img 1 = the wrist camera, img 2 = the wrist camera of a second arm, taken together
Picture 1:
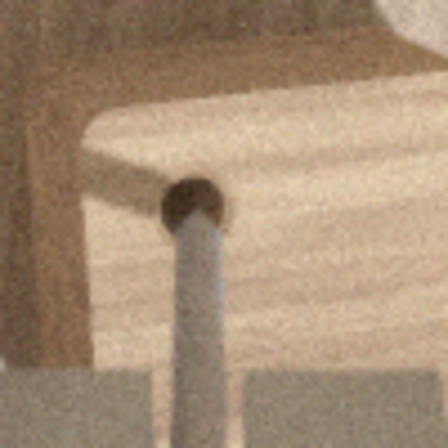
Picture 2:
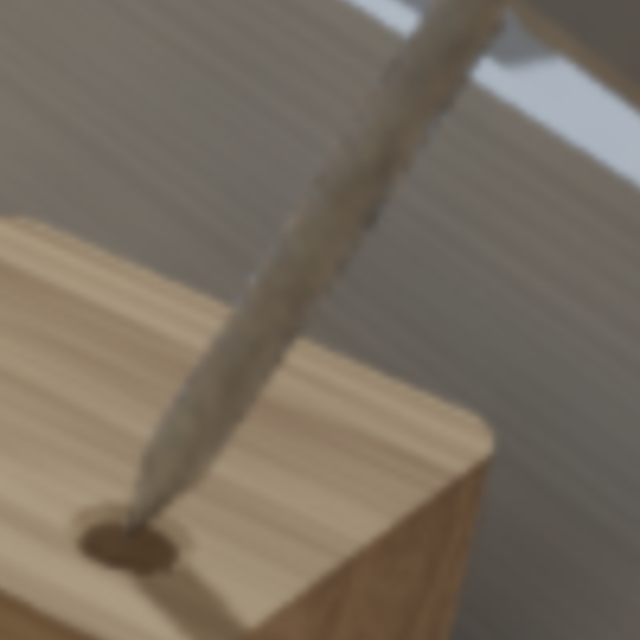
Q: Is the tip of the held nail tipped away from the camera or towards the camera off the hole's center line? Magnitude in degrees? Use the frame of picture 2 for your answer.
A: 0°

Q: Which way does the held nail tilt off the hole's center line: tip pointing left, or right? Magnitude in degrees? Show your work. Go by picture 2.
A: Tip at [127, 532]
30 mm back along its center line: [409, 103]
If it were straight, that would be at [212, 44]
The difference has a component of 204.1 px right
At about 20.77 px/mm, that's 204.1 / 20.77 = 9.8 mm
Its rear end leans asin(9.8 / 30) = 19° that way, so its tip points left
Answer: left, 19°
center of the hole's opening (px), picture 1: [195, 211]
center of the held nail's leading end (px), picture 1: [198, 211]
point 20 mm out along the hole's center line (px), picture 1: [274, 279]
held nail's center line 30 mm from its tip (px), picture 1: [198, 397]
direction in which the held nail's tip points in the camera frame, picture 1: [-0.01, -0.46, 0.89]
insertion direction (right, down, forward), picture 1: [-0.29, -0.29, 0.91]
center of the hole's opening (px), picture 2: [130, 538]
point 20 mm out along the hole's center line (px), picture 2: [185, 221]
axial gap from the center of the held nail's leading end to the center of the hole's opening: 0.2 mm
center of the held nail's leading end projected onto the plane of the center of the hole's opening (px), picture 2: [127, 536]
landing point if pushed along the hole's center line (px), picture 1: [197, 211]
